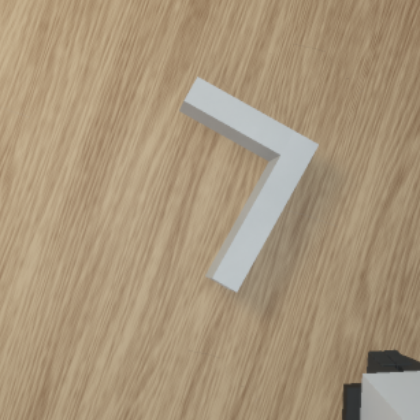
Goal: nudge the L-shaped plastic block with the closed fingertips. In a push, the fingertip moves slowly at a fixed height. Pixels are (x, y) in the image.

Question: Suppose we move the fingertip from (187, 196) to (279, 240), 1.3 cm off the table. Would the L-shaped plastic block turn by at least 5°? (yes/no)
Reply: yes
